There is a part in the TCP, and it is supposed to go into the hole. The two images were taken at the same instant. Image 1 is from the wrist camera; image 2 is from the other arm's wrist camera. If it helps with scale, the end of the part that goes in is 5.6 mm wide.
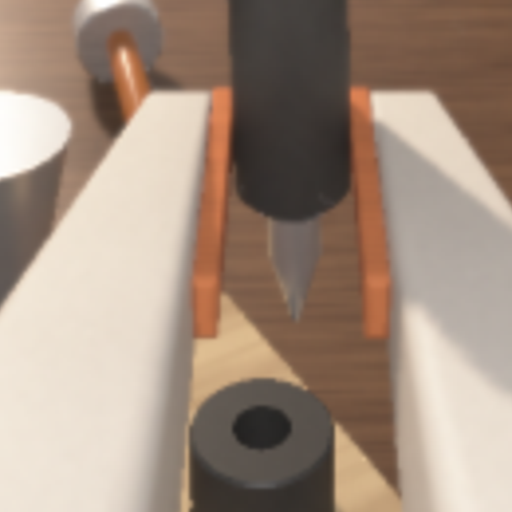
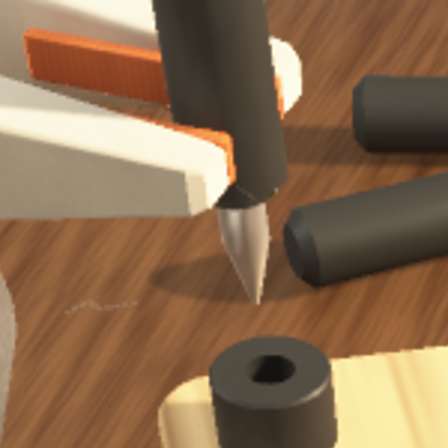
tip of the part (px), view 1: x=296, y=318
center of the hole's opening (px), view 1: x=261, y=427
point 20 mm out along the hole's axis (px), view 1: x=260, y=259
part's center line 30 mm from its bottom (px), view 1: x=289, y=62
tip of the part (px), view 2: x=255, y=302
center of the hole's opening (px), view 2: x=270, y=369
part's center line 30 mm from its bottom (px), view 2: x=217, y=61
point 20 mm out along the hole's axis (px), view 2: x=253, y=228
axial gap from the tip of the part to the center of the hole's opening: 12.3 mm
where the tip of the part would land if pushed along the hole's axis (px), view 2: x=266, y=387
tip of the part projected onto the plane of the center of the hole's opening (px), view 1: x=296, y=420
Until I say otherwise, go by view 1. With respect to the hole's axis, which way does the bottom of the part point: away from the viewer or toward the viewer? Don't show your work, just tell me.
away
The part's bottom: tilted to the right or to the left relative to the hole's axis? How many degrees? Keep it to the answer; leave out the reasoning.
right, 1°
